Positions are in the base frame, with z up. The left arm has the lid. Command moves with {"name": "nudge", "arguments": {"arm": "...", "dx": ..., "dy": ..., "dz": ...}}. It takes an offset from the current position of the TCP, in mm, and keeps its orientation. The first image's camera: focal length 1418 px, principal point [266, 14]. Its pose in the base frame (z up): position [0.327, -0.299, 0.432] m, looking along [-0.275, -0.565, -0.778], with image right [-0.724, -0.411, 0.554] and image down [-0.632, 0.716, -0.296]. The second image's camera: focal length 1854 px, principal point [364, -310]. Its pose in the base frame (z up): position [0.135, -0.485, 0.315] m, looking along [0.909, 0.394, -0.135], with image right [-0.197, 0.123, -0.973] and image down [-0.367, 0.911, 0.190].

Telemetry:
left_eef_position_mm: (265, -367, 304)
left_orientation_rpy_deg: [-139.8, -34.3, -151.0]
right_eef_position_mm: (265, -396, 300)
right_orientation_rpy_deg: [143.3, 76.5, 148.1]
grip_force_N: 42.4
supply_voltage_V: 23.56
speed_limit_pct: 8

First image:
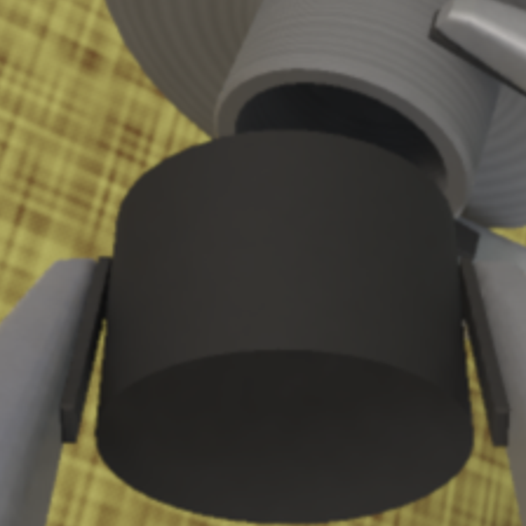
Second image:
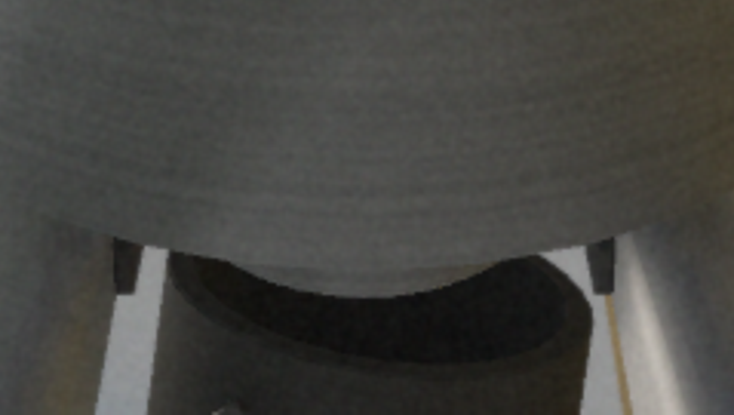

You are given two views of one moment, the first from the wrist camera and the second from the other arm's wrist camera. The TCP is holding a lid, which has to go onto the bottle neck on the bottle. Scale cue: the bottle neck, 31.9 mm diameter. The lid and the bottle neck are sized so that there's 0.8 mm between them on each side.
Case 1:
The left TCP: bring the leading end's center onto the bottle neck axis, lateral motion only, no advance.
{"name": "nudge", "arguments": {"arm": "left", "dx": -2, "dy": 0, "dz": 2}}
